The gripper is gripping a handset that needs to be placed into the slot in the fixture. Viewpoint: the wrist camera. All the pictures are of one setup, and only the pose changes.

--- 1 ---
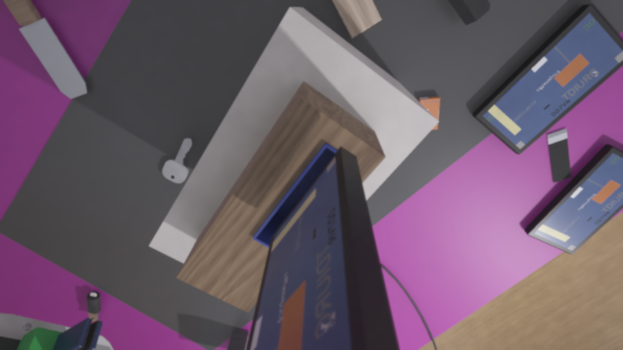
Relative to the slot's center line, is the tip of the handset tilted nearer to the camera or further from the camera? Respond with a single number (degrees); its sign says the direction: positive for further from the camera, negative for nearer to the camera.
0
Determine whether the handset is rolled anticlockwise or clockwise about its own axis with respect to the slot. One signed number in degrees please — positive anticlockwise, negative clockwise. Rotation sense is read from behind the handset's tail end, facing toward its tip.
1
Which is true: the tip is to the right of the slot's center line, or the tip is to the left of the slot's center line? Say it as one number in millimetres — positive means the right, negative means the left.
5
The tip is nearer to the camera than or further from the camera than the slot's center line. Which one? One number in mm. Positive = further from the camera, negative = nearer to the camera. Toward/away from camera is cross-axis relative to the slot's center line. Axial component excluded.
-9
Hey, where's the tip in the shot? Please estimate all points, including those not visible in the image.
(311, 197)

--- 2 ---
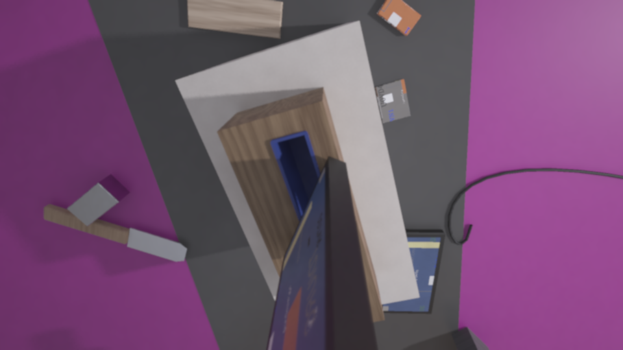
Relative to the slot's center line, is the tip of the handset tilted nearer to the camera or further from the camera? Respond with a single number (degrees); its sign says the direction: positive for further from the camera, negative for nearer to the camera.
2
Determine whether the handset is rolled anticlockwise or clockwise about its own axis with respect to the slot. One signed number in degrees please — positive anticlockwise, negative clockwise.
-38
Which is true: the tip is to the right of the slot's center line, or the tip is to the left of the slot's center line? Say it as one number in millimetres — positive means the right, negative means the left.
2
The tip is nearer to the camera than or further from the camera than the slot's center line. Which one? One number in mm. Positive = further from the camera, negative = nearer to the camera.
5
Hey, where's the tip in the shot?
(312, 211)

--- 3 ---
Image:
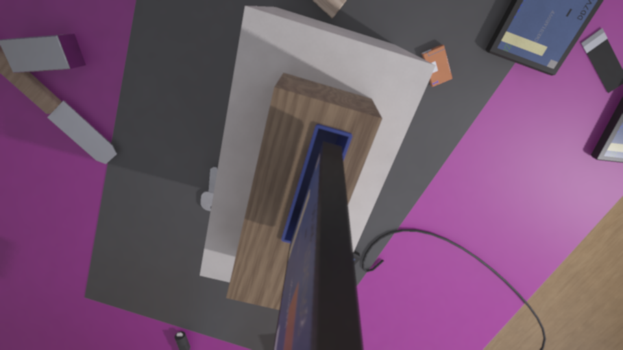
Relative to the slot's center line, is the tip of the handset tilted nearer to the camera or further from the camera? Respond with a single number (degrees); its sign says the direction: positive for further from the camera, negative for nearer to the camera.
0
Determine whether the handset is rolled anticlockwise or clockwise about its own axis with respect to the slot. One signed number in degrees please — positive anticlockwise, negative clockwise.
0
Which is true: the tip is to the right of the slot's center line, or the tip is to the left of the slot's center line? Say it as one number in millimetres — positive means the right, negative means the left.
0
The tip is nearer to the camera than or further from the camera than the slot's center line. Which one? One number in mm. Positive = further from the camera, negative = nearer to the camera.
0
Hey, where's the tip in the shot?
(313, 198)

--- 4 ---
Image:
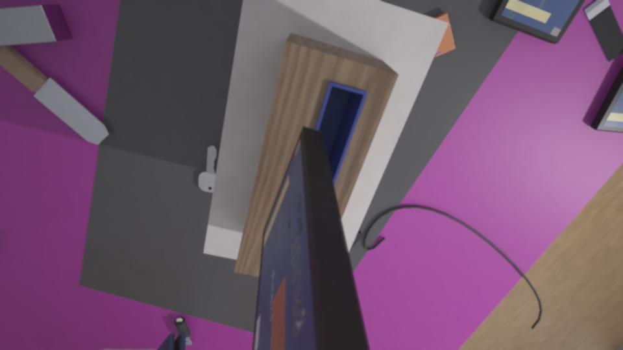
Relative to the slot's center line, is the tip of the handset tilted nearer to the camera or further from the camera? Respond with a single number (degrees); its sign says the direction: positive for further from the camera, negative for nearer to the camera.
-3
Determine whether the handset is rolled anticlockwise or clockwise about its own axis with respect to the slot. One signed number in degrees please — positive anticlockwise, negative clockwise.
-5
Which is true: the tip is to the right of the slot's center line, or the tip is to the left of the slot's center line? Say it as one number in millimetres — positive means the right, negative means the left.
-17
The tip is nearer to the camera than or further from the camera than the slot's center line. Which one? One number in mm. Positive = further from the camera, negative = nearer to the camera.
10
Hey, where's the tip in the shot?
(290, 183)

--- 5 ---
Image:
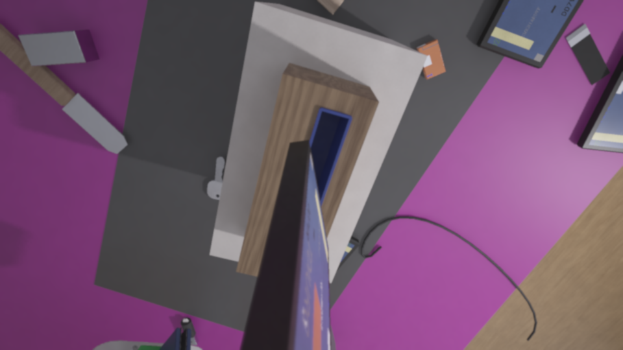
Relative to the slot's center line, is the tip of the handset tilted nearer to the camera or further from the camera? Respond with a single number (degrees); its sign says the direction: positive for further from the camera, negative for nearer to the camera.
0
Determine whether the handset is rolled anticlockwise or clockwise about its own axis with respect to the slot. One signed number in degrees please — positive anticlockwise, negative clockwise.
25
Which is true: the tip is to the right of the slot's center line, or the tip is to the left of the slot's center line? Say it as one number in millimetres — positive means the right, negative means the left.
-3
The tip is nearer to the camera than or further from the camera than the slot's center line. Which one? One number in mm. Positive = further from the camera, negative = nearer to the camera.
1
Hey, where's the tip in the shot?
(310, 197)

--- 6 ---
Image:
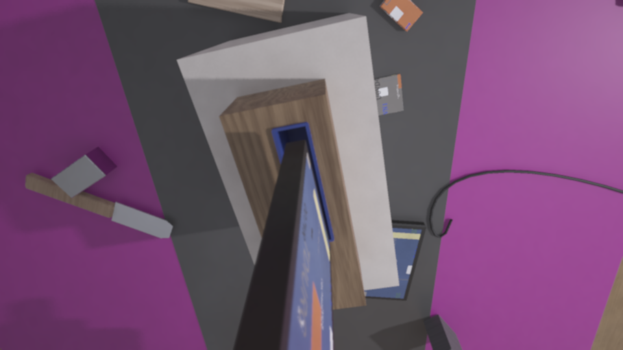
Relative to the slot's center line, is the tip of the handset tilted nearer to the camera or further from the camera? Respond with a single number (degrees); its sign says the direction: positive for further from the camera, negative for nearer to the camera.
0
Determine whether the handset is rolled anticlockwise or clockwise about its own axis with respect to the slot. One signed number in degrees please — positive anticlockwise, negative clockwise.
0
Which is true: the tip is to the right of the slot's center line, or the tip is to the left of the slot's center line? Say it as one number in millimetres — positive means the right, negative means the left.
3
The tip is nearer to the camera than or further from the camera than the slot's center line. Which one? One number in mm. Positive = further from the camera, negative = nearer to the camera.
-1
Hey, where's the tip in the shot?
(310, 197)

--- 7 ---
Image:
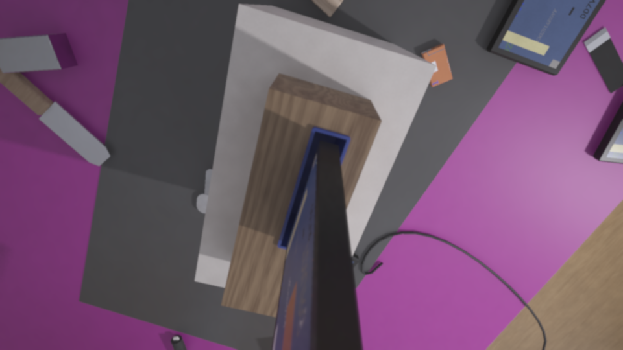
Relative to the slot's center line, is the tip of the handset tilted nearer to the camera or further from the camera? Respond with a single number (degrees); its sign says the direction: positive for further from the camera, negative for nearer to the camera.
0
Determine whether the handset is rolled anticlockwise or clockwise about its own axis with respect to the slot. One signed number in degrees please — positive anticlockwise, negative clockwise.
0
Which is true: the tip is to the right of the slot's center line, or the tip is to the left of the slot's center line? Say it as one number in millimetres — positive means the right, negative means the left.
0
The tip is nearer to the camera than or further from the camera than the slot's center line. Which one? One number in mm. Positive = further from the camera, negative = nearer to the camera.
0
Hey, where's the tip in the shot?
(310, 197)
